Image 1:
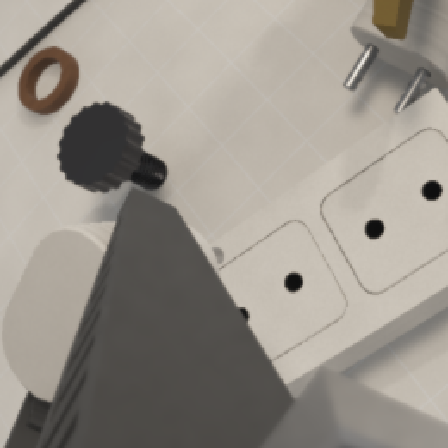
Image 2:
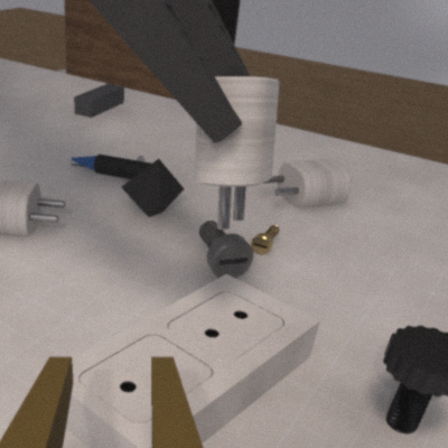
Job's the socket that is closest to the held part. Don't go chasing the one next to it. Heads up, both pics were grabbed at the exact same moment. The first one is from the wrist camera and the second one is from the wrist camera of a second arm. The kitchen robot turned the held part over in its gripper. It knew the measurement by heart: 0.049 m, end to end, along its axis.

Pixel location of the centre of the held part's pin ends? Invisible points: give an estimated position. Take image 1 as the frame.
(197,288)

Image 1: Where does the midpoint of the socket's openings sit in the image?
(266,299)

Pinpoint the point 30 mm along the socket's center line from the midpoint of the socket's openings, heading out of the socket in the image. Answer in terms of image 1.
(215,281)

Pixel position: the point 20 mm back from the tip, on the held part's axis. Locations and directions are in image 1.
(148,298)

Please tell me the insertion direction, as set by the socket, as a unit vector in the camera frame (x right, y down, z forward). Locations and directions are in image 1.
[0.54, 0.15, 0.83]

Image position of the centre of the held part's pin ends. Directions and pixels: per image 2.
(231,224)

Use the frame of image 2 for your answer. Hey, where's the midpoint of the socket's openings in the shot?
(226,323)

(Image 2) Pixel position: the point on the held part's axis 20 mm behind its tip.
(234,168)

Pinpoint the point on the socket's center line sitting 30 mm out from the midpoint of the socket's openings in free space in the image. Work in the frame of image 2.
(237,259)

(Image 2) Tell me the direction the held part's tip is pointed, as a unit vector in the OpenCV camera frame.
[-0.01, 0.94, 0.35]

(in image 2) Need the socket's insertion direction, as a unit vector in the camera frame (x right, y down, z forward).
[-0.05, 0.80, 0.59]

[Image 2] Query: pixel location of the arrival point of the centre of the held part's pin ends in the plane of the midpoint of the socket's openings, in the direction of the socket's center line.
(217,318)

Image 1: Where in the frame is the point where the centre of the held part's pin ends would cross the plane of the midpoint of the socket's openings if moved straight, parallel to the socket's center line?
(274,313)

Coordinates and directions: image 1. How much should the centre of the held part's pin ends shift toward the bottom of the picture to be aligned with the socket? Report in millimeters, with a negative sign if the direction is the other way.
-3.0

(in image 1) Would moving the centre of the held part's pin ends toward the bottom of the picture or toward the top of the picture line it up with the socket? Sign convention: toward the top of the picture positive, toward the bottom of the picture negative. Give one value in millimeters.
3.0

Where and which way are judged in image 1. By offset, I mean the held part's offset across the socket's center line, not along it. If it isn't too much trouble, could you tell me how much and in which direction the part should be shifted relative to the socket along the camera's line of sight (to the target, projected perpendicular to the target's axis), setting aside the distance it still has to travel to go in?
3.8 mm away from the camera

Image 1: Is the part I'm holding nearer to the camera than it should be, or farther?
It's nearer than it should be.

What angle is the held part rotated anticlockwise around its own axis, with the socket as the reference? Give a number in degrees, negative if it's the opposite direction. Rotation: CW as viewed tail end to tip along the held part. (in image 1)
20

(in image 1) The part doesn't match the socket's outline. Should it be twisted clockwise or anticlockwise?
clockwise

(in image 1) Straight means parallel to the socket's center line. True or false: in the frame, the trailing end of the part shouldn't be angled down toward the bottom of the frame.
True

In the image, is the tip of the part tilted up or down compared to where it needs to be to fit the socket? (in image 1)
up

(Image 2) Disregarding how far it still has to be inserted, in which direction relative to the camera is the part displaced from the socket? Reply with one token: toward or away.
away
